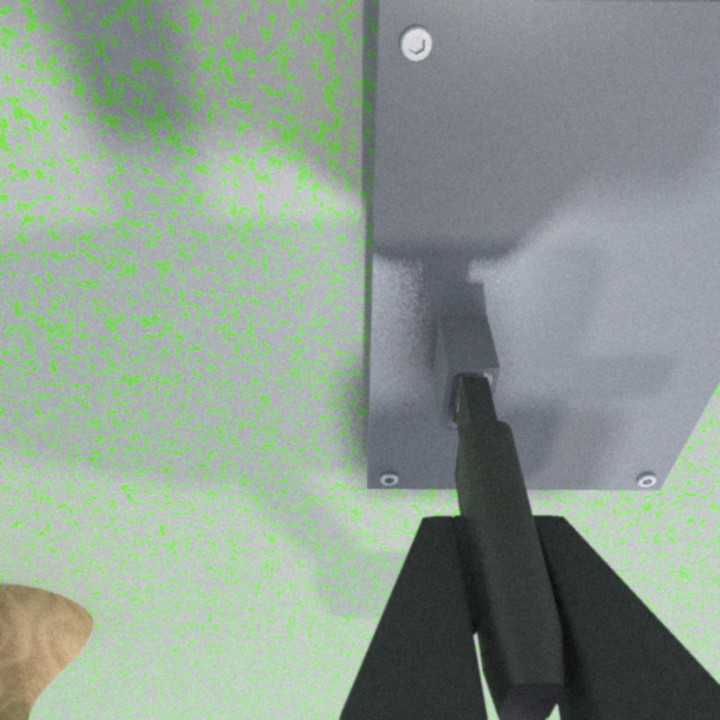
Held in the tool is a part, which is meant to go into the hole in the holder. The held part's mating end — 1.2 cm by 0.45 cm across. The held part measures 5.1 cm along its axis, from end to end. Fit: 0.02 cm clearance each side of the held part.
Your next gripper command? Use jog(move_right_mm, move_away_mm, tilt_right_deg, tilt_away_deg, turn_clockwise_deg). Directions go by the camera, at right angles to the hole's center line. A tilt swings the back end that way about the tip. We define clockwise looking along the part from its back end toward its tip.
jog(-0.6, 2.8, 0, 0, 1)

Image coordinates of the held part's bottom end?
(471, 400)

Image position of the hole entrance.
(468, 400)

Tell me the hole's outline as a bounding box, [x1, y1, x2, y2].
[452, 377, 485, 423]

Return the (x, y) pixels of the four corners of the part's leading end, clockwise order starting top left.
(462, 376), (488, 375), (479, 422), (456, 422)

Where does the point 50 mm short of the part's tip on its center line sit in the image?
(528, 696)

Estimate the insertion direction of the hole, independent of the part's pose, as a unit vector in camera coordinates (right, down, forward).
[0.00, -0.66, 0.75]

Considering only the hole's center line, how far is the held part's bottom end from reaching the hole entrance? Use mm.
2.6 mm

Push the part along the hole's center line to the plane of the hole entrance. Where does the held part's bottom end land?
(469, 390)

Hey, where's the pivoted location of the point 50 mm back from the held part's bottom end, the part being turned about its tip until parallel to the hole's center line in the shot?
(528, 696)
